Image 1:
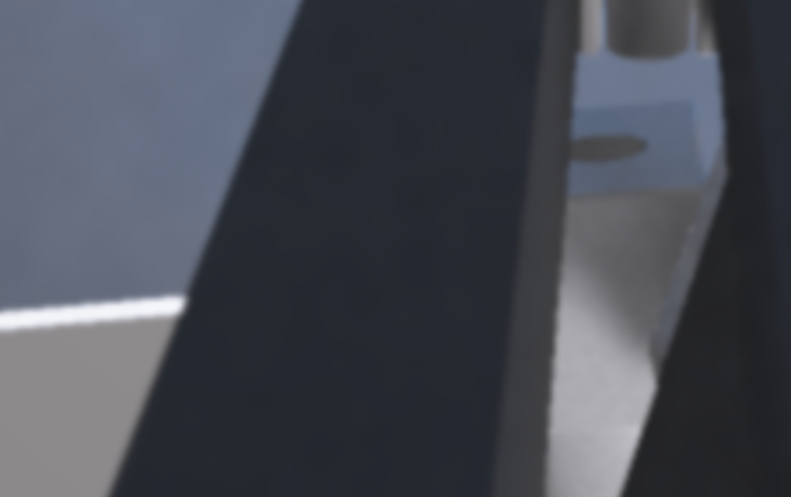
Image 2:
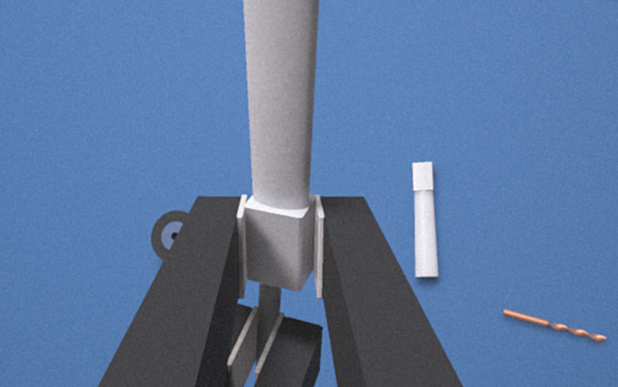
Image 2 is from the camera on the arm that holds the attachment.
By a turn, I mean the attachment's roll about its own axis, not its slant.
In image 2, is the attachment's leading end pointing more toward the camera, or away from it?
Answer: Away
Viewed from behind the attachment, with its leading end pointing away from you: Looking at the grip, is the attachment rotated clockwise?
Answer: Yes
